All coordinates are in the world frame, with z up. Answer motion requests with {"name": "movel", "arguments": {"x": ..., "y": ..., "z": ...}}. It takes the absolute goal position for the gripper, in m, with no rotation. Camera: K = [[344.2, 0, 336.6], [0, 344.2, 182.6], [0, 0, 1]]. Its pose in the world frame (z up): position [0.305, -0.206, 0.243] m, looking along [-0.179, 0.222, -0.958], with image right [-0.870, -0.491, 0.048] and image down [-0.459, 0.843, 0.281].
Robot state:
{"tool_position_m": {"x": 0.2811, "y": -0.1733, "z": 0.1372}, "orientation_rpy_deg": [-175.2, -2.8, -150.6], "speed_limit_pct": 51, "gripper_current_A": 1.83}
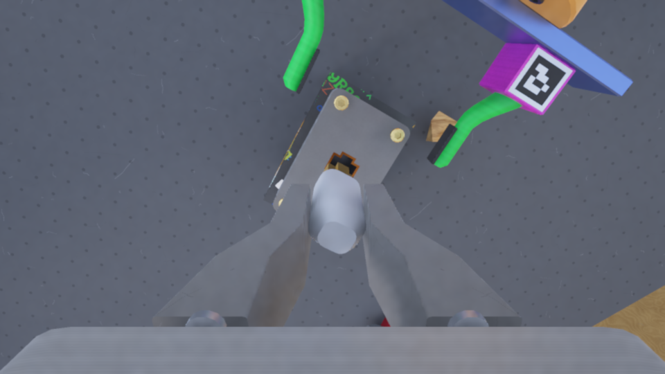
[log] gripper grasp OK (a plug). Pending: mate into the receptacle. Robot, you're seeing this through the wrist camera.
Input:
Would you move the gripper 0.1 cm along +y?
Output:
{"name": "movel", "arguments": {"x": 0.2811, "y": -0.1723, "z": 0.1372}}
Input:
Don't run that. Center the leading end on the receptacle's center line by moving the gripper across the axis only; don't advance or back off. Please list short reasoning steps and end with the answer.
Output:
Now at {"x": 0.2811, "y": -0.1733, "z": 0.1372}
Move by {"x": -0.0032, "y": -0.0009, "z": 0.0000}
x: 0.2811 - 0.0032 = 0.2779
y: -0.1733 - 0.0009 = -0.1742
z: 0.1372 + 0.0000 = 0.1372
Answer: {"name": "movel", "arguments": {"x": 0.2779, "y": -0.1742, "z": 0.1372}}
